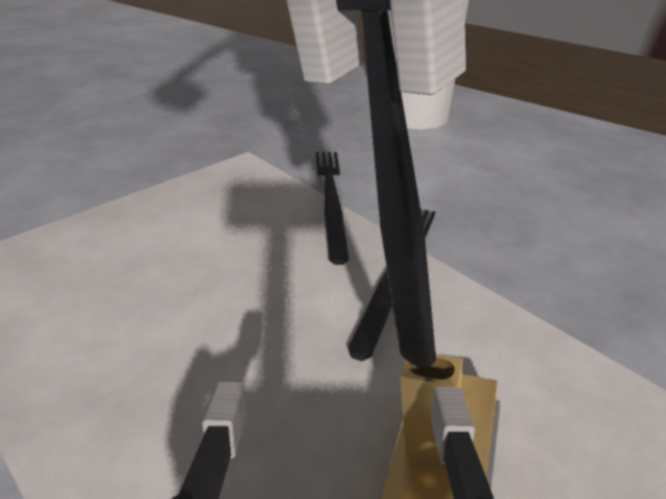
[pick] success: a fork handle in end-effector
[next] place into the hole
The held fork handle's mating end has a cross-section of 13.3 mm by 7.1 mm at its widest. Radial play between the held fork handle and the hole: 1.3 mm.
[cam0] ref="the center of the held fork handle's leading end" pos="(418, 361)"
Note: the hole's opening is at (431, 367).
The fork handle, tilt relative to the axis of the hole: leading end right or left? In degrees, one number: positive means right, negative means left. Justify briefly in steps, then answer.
Leading end at (418, 361)
50 mm back along its center line: (404, 249)
If it were straight, that would be at (414, 242)
The difference has a component of 9.9 px left
At about 3.49 px/mm, that's 9.9 / 3.49 = 2.8 mm
Its back end leans asin(2.8 / 50) = 3° that way, so its leading end points right
=> 3
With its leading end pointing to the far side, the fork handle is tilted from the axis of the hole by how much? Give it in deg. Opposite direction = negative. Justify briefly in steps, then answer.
Leading end at (418, 361)
50 mm back along its center line: (404, 249)
If it were straight, that would be at (414, 242)
The difference has a component of 6.0 px to the near side
At about 1.94 px/mm, that's 6.0 / 1.94 = 3.1 mm
Its back end leans asin(3.1 / 50) = 4° that way, so its leading end points to the far side
=> 4
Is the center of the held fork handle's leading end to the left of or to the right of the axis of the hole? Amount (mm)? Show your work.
Leading end at (418, 361), hole at (431, 367)
Gap along the axis ≈ 2.4 mm
Pushed straight in, it lands at (418, 366)
Its miss has a component of 12.8 px left
Scale that way ≈ 2.91 px/mm
Offset = 12.8 / 2.91 = 4.4 mm
=> left, 4.4 mm
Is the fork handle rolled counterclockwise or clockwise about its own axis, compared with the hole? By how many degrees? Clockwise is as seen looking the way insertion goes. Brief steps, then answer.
Across its leading end, its midline runs from (409, 357) to (428, 366)
Matched to the hole, that would run from (407, 360) to (430, 363)
So it's rolled about 20° clockwise
=> clockwise, 20°
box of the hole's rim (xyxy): [408, 355, 454, 379]
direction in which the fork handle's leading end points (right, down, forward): [0.18, 0.78, 0.60]
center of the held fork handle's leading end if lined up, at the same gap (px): (431, 362)
